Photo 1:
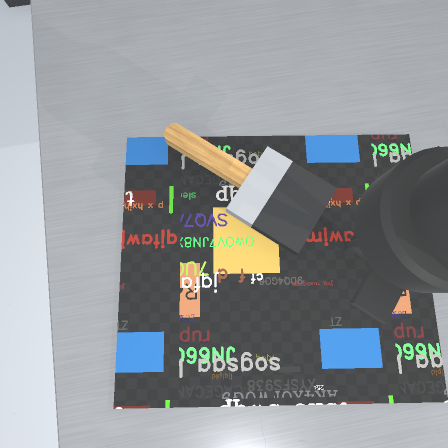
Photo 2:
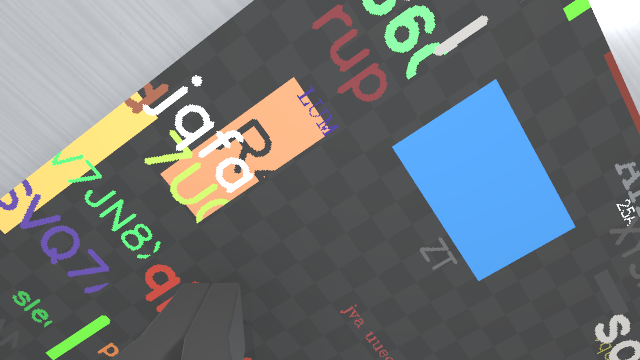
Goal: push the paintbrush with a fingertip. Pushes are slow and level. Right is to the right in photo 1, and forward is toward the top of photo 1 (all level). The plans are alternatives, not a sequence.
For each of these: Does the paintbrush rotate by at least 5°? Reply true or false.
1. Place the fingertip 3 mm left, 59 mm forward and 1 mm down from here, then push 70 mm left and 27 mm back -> true
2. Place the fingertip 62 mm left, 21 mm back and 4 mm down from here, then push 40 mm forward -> true
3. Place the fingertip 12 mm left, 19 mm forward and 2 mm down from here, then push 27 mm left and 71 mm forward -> true
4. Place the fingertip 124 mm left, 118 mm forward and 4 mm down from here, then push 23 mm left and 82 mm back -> true
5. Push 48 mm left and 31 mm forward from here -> false
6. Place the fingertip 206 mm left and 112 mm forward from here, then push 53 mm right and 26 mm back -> false
